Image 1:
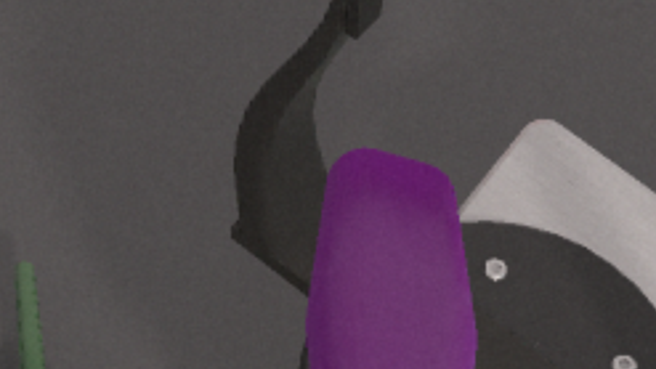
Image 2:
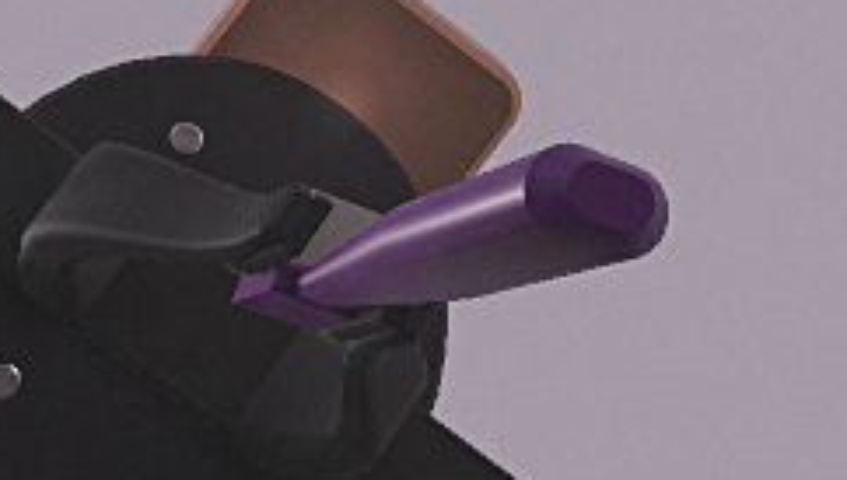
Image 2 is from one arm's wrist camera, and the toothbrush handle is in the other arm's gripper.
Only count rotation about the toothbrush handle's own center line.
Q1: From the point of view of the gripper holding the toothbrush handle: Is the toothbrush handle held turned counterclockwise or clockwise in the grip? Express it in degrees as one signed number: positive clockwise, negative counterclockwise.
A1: +16

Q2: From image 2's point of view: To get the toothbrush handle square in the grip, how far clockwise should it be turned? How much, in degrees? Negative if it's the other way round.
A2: +16
